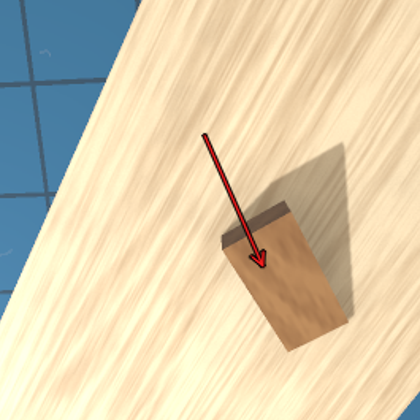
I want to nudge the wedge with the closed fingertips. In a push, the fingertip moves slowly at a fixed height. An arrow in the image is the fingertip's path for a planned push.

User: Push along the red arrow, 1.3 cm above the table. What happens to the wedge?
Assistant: It slides, and turns counterclockwise by about 5° (seen from above).

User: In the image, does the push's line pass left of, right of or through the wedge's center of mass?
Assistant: Left of it

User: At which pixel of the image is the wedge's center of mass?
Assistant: (279, 268)

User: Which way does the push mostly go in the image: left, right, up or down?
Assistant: down
